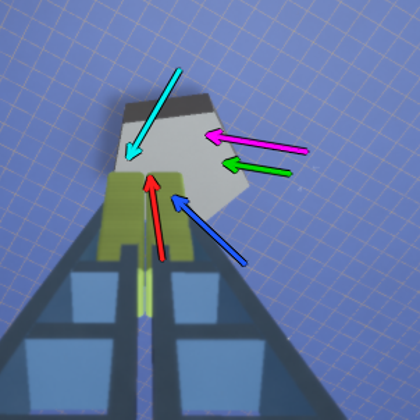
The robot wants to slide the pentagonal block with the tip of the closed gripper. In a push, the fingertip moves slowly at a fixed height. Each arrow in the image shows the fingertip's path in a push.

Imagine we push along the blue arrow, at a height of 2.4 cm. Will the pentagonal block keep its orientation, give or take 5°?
No.
